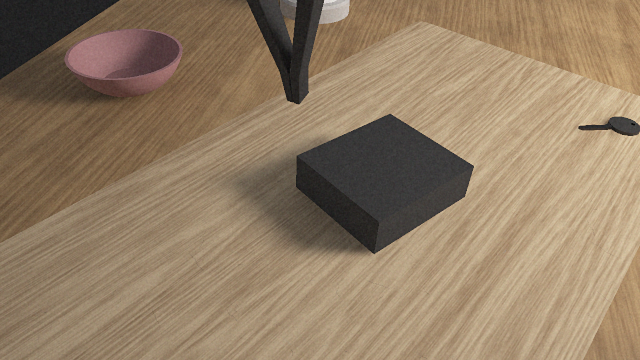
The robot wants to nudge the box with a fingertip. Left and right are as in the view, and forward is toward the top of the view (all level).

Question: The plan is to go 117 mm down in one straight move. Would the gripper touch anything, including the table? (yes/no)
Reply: yes
